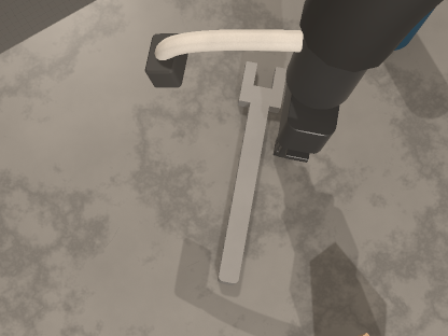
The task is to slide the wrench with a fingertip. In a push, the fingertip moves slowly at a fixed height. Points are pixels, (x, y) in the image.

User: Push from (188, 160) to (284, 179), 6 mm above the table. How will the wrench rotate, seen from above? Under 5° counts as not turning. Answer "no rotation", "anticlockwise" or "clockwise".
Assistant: anticlockwise
